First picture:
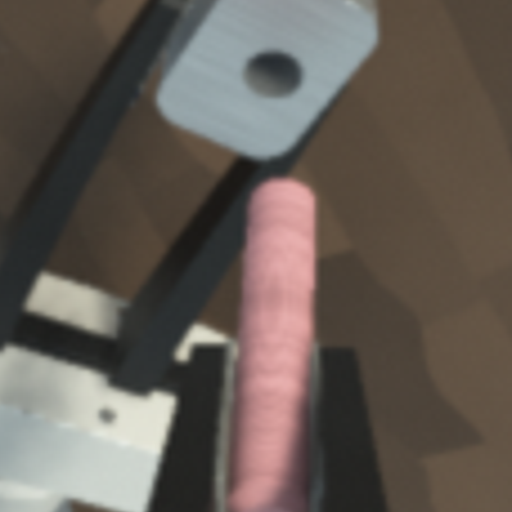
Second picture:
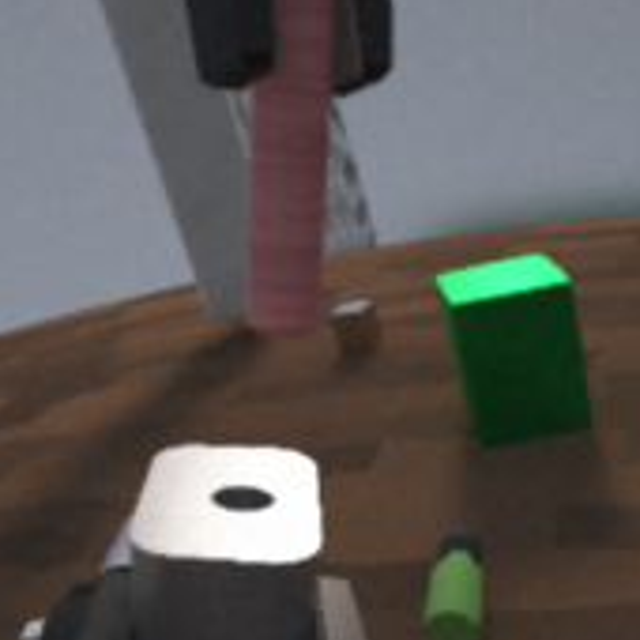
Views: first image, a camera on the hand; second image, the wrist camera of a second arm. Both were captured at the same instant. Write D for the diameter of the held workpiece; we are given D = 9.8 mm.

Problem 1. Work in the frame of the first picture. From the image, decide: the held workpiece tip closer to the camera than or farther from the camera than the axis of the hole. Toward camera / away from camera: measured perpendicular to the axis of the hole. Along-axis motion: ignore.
farther

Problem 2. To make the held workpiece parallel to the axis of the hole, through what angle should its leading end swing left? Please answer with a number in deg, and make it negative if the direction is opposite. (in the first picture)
0.7

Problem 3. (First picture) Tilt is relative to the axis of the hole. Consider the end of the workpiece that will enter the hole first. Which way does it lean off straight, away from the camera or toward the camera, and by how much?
Away from the camera, 2.0°
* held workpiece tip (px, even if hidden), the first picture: (283, 197)
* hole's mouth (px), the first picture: (273, 75)
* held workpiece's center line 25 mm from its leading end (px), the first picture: (276, 316)
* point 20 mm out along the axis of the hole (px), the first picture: (268, 150)
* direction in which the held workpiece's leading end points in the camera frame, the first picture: [0.02, -0.82, 0.57]
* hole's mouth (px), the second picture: (243, 498)
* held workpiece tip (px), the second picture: (283, 334)
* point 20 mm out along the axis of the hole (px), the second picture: (249, 369)
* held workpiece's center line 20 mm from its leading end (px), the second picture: (287, 186)
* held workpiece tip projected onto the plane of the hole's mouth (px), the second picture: (272, 507)
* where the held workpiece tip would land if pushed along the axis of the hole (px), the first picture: (287, 95)

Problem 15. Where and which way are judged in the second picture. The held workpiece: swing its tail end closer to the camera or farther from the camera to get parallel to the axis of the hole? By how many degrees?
1.4° closer
